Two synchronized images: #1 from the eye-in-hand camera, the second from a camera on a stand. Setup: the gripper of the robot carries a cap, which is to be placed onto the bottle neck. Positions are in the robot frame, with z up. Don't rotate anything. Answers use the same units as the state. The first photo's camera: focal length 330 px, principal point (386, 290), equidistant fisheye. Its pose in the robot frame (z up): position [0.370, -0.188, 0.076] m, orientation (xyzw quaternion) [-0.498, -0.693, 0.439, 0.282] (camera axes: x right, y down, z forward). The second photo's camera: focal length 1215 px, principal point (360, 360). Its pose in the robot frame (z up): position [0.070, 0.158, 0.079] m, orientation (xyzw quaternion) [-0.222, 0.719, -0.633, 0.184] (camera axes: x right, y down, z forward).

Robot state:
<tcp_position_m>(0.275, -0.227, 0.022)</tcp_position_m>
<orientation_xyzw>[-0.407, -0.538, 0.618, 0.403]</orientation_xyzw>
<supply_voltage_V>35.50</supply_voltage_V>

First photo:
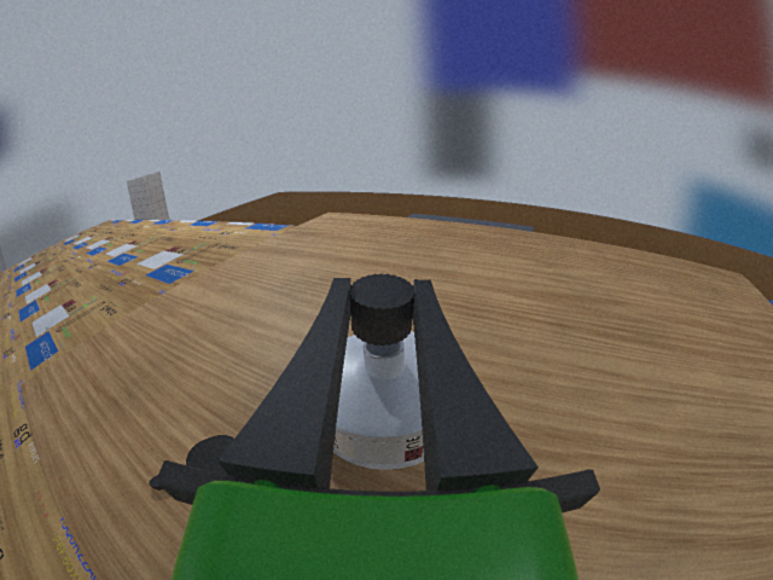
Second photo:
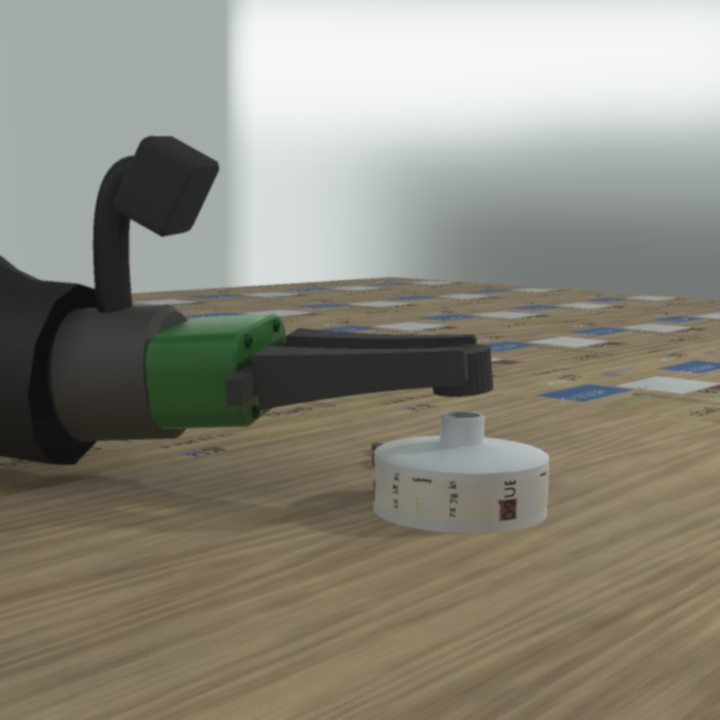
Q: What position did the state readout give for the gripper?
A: (0.275, -0.227, 0.022)
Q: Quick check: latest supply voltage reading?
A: 35.50 V
